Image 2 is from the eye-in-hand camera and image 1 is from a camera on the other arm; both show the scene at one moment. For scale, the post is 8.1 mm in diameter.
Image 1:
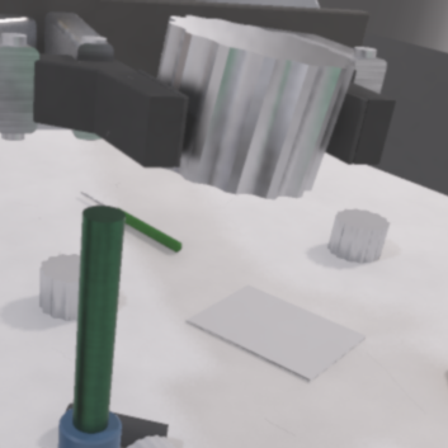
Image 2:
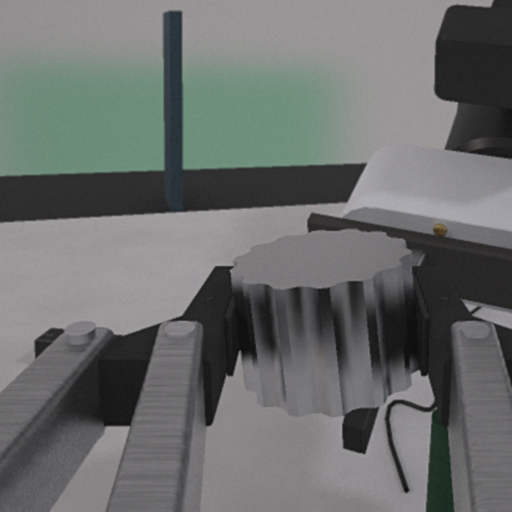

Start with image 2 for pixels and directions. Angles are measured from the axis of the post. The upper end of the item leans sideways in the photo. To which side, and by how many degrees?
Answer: Left, 7.6°
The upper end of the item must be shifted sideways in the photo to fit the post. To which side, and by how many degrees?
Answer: Right, 7.6°
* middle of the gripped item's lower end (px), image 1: (226, 164)
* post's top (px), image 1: (103, 213)
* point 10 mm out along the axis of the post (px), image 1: (107, 160)
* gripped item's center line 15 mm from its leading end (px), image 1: (250, 81)
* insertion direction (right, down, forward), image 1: [-0.07, 0.81, 0.58]
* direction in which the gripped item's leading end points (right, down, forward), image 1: [-0.19, 0.82, 0.54]
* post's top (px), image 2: (453, 418)
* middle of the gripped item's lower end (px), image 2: (332, 367)
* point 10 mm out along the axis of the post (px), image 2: (457, 368)
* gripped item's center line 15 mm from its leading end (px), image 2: (323, 290)
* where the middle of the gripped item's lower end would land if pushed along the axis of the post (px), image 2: (330, 410)
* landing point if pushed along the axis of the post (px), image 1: (219, 209)
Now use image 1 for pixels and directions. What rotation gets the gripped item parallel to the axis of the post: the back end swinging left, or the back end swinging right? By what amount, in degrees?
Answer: 7.1 degrees left
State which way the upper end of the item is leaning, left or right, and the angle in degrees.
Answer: Right, 7.1 degrees
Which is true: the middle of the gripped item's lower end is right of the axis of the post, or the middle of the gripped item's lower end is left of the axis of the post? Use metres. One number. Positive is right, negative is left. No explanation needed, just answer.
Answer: 0.0216
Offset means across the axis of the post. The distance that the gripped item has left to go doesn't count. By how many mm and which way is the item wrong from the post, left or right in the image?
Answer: 21.6 mm right
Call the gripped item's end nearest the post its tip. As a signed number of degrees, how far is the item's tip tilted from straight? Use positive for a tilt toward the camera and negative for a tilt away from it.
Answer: +2.7°
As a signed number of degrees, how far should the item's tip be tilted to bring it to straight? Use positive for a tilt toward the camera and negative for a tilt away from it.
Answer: -2.7°
